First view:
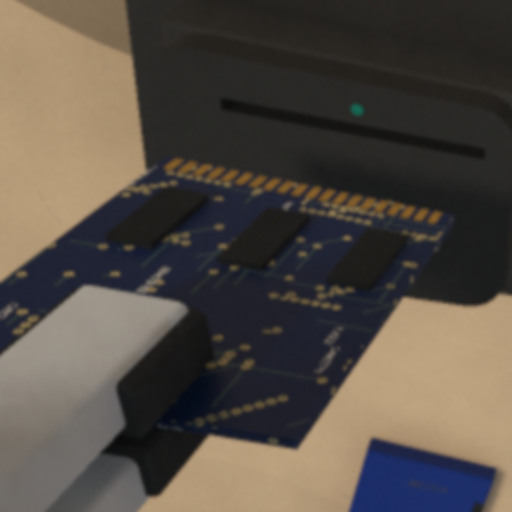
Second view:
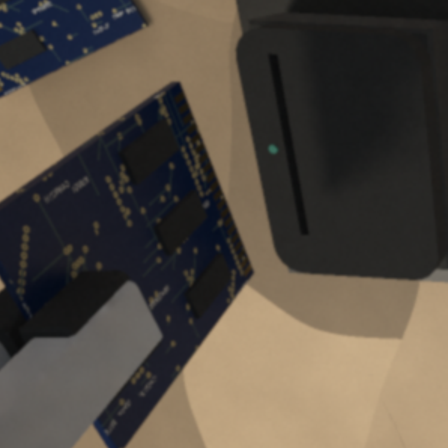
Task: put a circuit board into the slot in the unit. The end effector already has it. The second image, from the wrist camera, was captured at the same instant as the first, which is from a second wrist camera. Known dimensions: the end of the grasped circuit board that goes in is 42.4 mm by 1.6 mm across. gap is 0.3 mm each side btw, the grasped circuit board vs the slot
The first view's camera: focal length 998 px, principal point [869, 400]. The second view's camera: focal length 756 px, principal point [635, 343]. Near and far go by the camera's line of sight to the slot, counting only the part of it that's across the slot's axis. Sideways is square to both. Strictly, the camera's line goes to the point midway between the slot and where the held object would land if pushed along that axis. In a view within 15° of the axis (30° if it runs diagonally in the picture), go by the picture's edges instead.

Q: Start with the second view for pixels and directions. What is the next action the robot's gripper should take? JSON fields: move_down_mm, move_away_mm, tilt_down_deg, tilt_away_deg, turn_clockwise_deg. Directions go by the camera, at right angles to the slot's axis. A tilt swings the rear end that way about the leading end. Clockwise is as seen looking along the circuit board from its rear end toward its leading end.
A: {"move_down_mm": 0.8, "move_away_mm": -1.5, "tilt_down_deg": -10, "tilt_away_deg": -1, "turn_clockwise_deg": 3}
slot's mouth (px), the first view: [357, 129]
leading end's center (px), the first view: [314, 190]
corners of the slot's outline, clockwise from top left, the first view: [220, 97], [485, 148], [484, 159], [221, 109]
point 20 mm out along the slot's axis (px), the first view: [329, 176]
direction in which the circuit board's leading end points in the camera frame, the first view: [0.00, -0.61, 0.79]
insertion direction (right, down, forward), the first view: [-0.17, -0.59, 0.79]
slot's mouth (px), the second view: [289, 149]
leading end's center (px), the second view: [216, 184]
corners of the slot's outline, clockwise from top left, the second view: [267, 53], [277, 54], [309, 235], [300, 235]
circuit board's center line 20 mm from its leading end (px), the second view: [169, 233]
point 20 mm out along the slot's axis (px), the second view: [246, 173]
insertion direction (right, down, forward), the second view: [0.06, -0.48, 0.88]
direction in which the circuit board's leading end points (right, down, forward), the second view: [0.00, -0.61, 0.79]
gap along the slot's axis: 28.8 mm
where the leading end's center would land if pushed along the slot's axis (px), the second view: [282, 149]
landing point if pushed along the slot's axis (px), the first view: [357, 120]
